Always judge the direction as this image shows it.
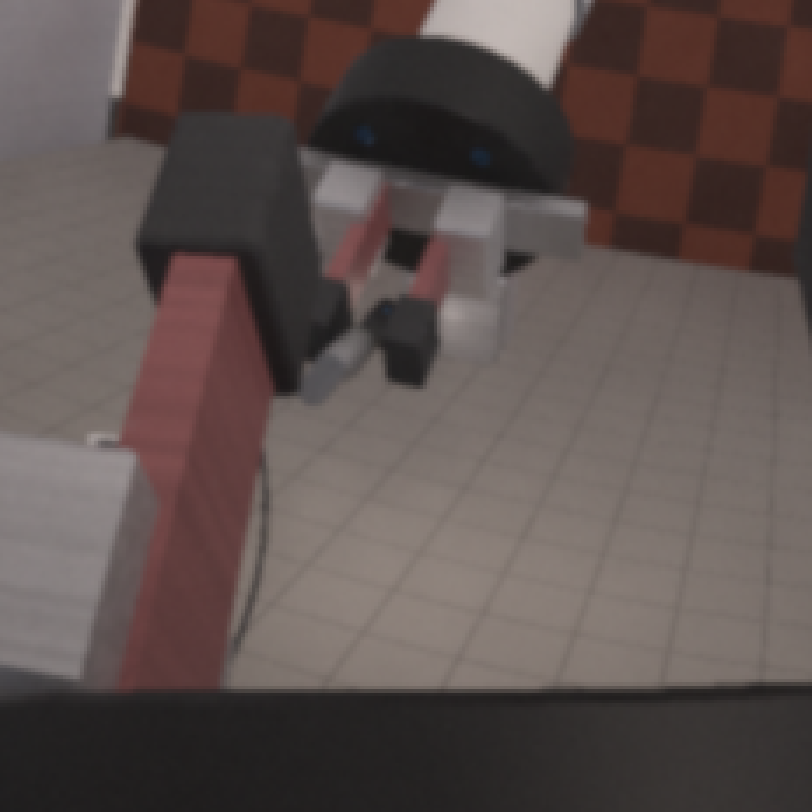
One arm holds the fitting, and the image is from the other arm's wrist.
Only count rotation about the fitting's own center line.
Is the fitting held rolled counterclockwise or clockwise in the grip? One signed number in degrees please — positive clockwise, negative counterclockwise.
28
